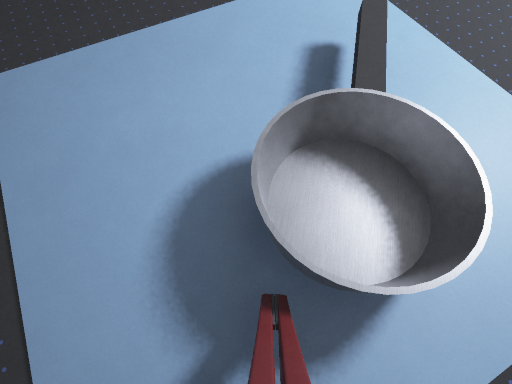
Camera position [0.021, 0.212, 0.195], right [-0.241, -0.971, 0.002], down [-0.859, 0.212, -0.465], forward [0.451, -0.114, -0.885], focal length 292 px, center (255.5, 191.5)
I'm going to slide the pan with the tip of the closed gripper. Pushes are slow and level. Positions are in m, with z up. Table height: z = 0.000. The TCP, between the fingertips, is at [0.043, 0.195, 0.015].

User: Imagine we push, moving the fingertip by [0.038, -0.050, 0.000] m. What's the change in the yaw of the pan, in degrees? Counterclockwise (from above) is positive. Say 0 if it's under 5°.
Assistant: 0

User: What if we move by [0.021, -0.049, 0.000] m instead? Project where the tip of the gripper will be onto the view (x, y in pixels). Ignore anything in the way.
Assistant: [339, 242]
